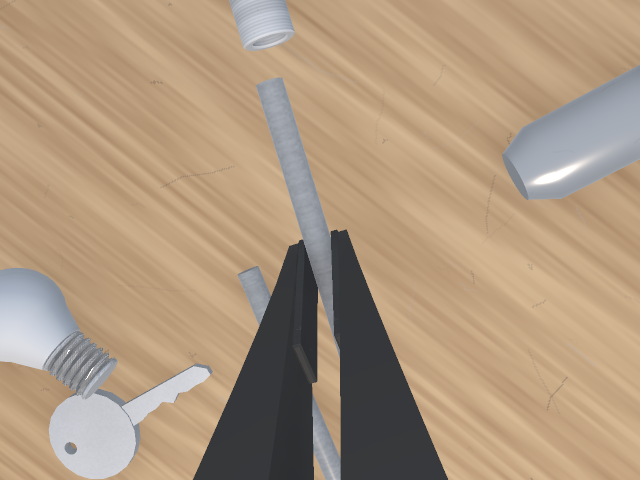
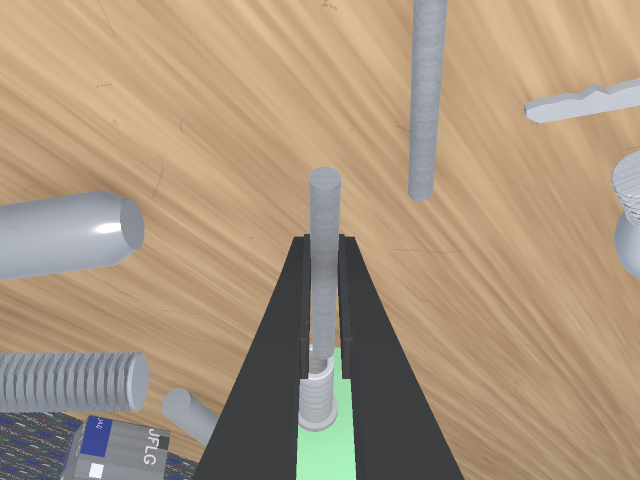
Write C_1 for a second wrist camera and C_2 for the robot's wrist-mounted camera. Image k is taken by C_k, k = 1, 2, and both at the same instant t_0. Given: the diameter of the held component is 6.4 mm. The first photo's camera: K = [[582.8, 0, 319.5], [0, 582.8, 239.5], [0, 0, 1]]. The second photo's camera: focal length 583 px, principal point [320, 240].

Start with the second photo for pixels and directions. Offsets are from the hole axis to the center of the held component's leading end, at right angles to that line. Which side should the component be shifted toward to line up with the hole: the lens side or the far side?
the far side

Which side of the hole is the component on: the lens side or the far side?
the lens side

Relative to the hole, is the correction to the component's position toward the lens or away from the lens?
Away from the lens

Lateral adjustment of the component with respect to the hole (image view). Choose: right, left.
Left
